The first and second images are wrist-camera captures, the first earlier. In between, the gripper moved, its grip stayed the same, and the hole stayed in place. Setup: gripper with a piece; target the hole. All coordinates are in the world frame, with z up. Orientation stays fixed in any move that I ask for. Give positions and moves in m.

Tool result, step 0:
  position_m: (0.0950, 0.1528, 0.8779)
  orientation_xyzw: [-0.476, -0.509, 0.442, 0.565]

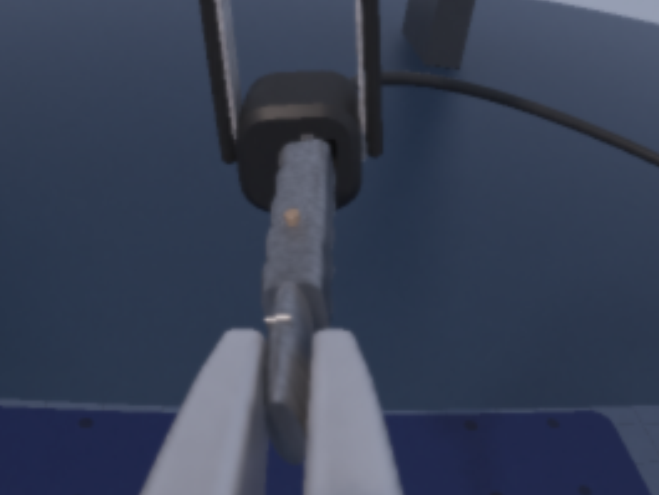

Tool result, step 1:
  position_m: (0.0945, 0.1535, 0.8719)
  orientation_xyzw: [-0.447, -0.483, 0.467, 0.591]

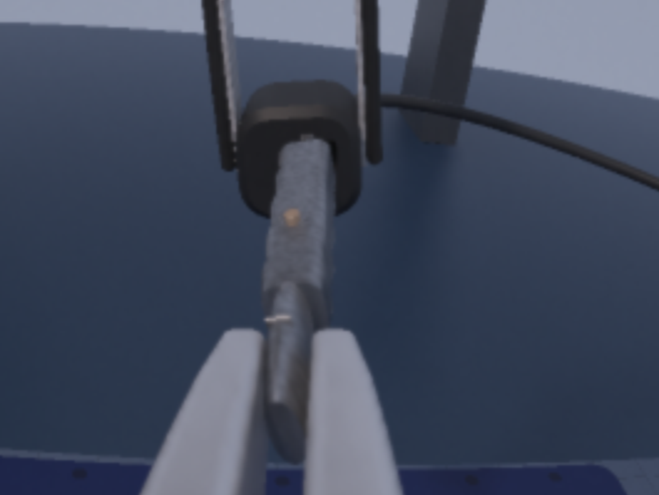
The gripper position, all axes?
(0.0945, 0.1535, 0.8719)
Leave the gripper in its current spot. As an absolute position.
(0.0945, 0.1535, 0.8719)
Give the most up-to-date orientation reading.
[-0.447, -0.483, 0.467, 0.591]
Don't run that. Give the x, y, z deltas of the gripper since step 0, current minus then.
(-0.0005, 0.0007, -0.0060)
